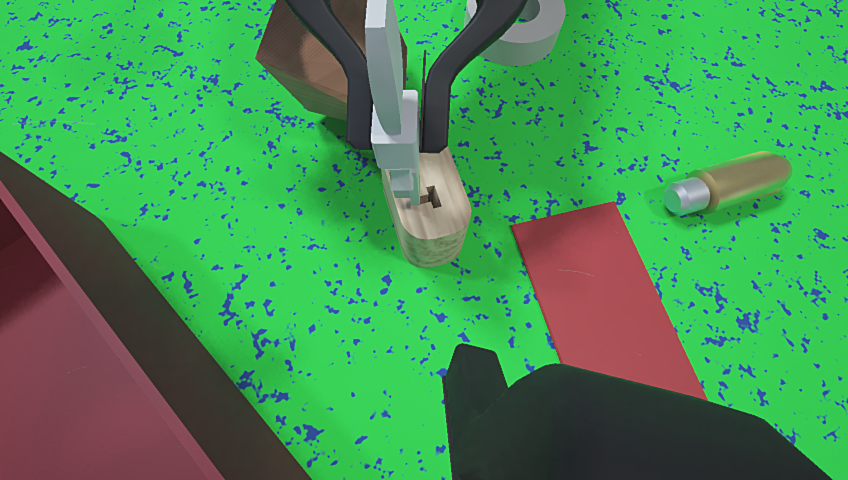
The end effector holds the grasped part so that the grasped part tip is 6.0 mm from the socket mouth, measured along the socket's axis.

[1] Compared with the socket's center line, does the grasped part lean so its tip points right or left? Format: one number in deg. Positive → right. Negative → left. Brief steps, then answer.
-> Tip at [407, 194]
50 mm back along its center line: [392, 101]
If it were straight, that would be at [406, 98]
The difference has a component of 14.2 px left
At about 4.04 px/mm, that's 14.2 / 4.04 = 3.5 mm
Its rear end leans asin(3.5 / 50) = 4° that way, so its tip points right
Answer: 4
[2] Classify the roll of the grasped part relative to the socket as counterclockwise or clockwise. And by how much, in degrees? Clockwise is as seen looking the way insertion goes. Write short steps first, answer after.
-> Across its tip, its midline runs from [395, 194] to [419, 194]
Matched to the socket, that would run from [395, 197] to [419, 191]
So it's rolled about 18° clockwise
Answer: clockwise, 18°
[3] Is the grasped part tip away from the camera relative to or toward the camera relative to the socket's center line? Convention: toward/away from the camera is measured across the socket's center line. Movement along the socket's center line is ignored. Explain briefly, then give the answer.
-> Tip at [407, 194], socket at [426, 198]
Gap along the axis ≈ 6.0 mm
Pushed straight in, it lands at [407, 202]
Its miss has a component of 4.2 px toward the camera
Scale that way ≈ 2.45 px/mm
Offset = 4.2 / 2.45 = 1.7 mm
Answer: toward
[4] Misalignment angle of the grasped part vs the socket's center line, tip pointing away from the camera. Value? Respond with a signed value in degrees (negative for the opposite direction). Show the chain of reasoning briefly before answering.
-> Tip at [407, 194]
50 mm back along its center line: [392, 101]
If it were straight, that would be at [406, 98]
The difference has a component of 3.0 px toward the camera
At about 3.25 px/mm, that's 3.0 / 3.25 = 0.9 mm
Its rear end leans asin(0.9 / 50) = 1° that way, so its tip points away from the camera
Answer: 1
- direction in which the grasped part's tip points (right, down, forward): [0.04, 0.37, 0.93]
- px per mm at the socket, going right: 2.7
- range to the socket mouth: 16.6 cm
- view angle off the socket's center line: 28°
